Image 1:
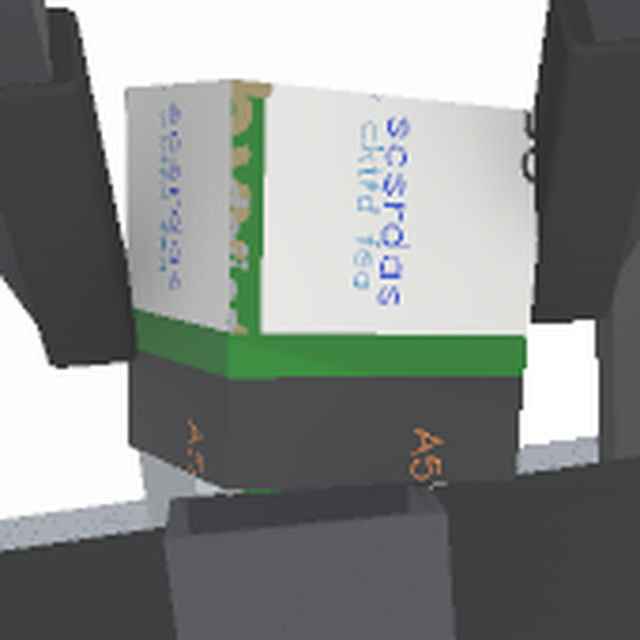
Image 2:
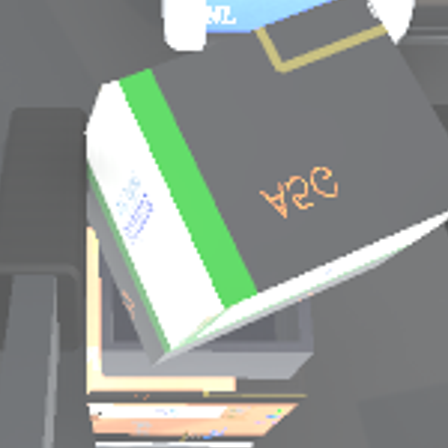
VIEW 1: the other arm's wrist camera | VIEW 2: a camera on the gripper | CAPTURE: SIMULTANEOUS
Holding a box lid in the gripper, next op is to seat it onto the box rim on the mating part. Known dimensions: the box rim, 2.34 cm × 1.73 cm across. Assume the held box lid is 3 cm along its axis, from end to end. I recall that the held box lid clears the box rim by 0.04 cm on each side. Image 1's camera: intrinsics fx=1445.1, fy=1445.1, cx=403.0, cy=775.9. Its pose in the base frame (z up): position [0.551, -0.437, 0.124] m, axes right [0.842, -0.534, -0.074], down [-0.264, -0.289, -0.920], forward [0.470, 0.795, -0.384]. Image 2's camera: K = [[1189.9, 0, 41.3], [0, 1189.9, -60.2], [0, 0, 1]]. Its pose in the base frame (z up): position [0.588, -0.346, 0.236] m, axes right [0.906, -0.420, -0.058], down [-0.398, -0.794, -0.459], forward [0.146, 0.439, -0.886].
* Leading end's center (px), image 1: x=319, y=464
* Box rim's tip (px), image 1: x=300, y=504
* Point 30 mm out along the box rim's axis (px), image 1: x=262, y=131
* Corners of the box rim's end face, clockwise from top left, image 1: x=170, y=498, x=420, y=474, x=446, y=512, x=163, y=540
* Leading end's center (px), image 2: x=221, y=222
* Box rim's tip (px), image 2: x=202, y=271
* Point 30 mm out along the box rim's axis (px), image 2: x=223, y=201
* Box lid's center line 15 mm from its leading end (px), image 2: x=252, y=185
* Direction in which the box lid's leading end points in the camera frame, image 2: [-0.08, 0.46, 0.89]
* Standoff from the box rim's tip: 2.4 mm
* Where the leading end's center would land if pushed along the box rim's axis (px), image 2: x=219, y=227
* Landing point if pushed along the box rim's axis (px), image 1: x=322, y=491
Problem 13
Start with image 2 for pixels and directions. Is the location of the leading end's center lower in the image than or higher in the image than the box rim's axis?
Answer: Higher
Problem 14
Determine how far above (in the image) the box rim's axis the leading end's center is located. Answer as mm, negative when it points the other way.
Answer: +4.9
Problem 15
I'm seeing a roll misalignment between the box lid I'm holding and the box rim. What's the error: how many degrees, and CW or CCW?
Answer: 24° CCW
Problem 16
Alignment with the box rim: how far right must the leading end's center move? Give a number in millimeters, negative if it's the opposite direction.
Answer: -2.3
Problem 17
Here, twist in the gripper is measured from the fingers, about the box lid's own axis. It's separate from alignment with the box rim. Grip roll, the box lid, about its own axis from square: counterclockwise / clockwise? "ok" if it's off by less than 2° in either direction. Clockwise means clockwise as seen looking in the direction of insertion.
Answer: Counterclockwise
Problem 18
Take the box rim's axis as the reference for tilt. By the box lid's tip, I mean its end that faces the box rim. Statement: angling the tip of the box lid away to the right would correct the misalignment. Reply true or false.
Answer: true
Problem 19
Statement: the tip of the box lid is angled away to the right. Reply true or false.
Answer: false
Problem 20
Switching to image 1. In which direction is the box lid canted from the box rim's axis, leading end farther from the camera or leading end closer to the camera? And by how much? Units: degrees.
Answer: 0°
